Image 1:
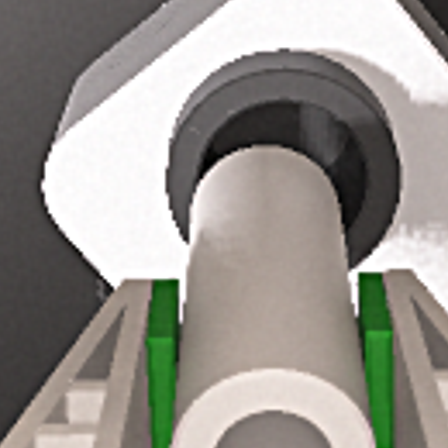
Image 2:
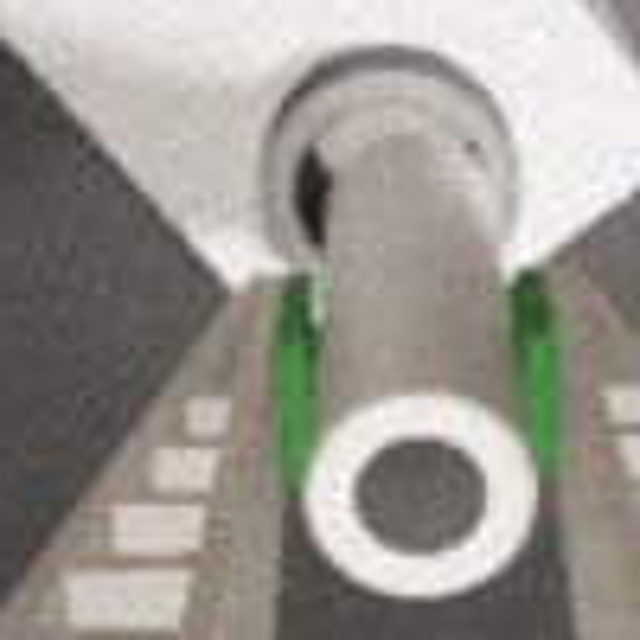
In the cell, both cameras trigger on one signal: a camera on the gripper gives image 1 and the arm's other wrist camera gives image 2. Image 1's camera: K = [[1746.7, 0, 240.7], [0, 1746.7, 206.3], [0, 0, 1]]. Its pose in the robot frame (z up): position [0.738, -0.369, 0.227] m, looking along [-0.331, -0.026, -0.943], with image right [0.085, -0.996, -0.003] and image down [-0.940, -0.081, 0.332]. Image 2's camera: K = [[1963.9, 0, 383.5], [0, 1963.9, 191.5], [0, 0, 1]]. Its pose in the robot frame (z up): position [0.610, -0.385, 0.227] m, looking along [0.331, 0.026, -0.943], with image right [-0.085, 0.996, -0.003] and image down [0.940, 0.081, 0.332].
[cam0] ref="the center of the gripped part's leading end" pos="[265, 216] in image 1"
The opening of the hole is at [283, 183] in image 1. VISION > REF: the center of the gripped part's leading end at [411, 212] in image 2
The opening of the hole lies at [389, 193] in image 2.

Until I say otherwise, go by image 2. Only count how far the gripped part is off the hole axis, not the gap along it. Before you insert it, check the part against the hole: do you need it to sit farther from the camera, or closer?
Farther
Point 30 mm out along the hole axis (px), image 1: [289, 282]
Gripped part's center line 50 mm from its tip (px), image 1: [272, 423]
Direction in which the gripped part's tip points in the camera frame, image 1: [0.00, -0.33, 0.94]
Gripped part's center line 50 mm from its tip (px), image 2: [419, 447]
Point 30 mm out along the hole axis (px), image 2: [390, 309]
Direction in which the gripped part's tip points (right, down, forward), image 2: [0.00, -0.33, 0.94]
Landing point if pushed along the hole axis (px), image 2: [410, 184]
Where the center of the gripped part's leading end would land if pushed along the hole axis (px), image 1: [264, 192]
